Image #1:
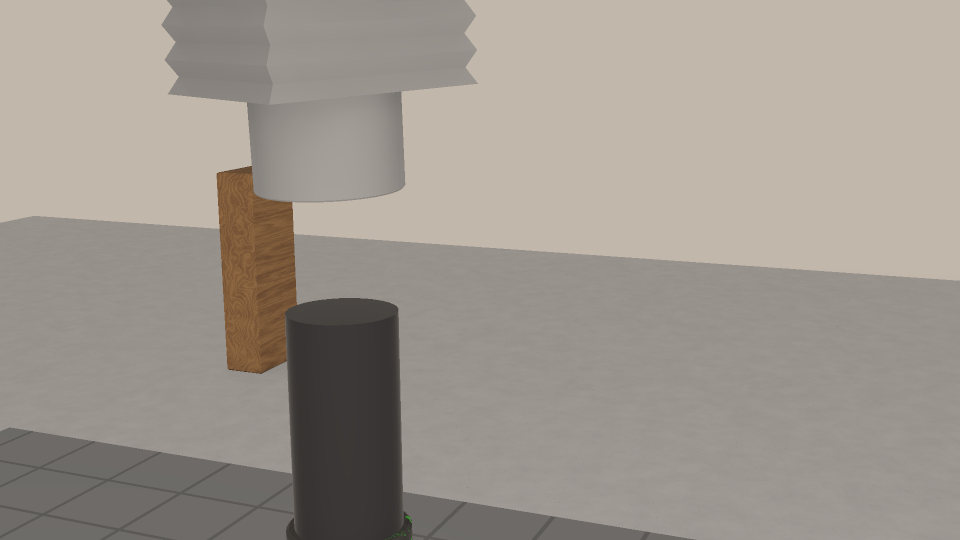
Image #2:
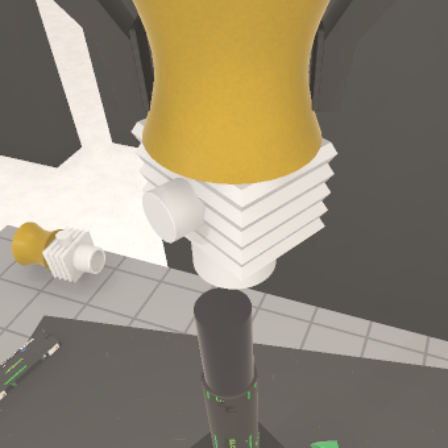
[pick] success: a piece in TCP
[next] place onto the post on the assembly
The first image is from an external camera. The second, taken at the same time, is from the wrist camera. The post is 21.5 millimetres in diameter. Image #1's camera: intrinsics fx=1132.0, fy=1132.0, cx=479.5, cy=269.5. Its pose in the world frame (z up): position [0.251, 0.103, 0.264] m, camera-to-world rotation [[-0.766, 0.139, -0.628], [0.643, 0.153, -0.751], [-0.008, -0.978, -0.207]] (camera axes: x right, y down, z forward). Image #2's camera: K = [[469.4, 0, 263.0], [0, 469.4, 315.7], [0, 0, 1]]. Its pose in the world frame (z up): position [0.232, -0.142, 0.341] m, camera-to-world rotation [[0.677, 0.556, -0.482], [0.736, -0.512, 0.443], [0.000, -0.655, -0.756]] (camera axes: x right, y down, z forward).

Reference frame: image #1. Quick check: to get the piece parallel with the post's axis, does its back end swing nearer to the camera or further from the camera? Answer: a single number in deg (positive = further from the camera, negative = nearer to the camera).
+1.9

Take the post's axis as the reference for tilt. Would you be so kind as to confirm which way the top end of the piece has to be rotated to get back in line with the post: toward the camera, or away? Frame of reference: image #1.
Away
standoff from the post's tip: 24.2 mm

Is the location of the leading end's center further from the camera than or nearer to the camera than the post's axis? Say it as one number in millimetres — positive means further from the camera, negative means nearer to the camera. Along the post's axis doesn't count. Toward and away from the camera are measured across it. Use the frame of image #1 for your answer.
-5.4

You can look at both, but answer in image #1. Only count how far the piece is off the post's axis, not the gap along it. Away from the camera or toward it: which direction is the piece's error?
Toward the camera.
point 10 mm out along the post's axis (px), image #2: (220, 288)
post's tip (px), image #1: (342, 311)
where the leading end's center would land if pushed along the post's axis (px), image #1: (334, 318)
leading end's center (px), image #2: (234, 259)
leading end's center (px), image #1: (330, 188)
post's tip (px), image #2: (222, 307)
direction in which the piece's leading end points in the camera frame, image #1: [0.03, 0.97, 0.24]

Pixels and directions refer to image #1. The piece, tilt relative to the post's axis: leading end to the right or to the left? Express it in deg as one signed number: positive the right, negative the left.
+1.4
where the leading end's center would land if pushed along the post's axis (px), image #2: (237, 308)
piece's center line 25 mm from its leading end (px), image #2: (233, 196)
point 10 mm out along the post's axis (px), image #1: (340, 259)
